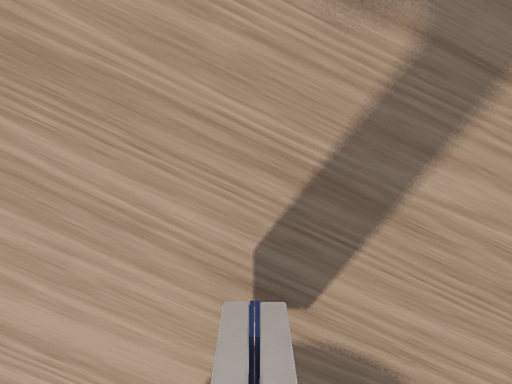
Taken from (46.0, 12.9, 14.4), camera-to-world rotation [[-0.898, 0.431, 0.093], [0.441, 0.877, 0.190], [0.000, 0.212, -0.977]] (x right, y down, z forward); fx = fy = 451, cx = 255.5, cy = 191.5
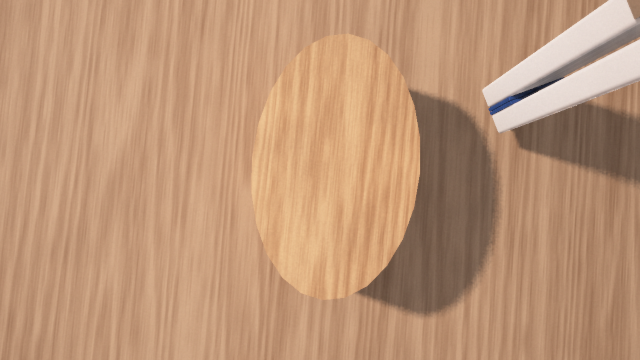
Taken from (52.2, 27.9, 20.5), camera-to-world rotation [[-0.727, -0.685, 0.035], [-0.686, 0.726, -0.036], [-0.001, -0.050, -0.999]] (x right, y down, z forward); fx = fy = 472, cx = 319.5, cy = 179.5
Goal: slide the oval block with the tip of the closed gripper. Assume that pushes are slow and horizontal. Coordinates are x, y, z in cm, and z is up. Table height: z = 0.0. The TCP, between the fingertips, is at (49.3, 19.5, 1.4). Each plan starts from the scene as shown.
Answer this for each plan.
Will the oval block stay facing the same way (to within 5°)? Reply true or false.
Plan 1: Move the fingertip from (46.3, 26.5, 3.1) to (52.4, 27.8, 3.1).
false
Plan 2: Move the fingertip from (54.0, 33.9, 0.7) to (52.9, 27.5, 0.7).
true
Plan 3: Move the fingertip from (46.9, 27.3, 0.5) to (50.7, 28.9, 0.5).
false
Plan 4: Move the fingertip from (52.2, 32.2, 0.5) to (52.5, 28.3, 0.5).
true
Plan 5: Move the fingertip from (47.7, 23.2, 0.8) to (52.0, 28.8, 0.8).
false
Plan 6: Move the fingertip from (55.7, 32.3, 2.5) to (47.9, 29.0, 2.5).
false
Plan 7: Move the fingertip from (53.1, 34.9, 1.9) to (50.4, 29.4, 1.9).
false
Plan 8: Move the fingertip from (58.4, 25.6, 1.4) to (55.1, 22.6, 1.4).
false
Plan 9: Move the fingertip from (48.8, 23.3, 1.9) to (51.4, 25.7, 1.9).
true
